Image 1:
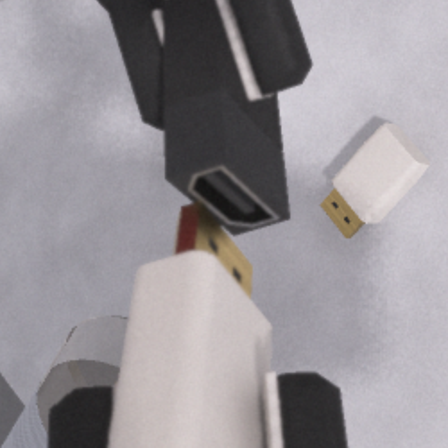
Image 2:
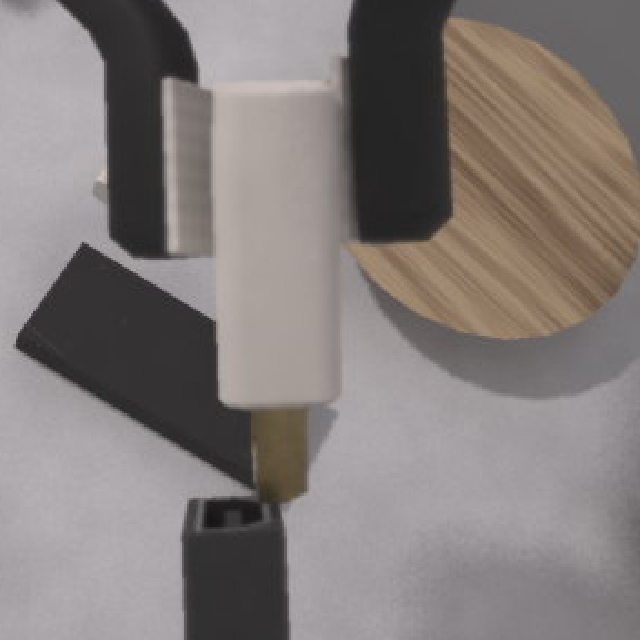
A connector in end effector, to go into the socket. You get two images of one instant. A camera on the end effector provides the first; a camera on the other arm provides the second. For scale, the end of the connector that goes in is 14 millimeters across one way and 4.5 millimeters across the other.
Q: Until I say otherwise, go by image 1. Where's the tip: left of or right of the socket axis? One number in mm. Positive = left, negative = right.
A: 2.6

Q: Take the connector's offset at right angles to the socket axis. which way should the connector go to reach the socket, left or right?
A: right

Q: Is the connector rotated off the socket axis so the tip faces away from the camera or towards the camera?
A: Away

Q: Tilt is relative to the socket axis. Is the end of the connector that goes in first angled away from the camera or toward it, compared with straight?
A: away

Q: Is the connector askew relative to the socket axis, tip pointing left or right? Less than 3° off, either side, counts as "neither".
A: Right

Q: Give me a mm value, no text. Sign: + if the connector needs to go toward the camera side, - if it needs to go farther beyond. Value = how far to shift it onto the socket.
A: 4.4

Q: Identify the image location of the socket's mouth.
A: (230, 199)

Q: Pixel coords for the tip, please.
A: (211, 237)

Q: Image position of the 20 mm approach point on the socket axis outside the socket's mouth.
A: (239, 360)

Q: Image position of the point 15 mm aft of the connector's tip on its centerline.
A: (201, 343)

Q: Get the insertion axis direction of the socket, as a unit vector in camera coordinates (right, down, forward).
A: [-0.07, -0.76, 0.64]

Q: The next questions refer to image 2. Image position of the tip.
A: (279, 473)

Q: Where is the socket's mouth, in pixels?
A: (233, 512)

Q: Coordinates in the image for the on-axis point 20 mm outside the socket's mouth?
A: (224, 282)

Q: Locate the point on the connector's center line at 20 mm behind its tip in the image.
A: (274, 255)

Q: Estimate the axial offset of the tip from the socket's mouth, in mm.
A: 2.7

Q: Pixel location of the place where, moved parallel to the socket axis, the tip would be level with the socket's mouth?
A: (280, 504)

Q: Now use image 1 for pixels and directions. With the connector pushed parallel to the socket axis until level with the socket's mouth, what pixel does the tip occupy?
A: (210, 217)
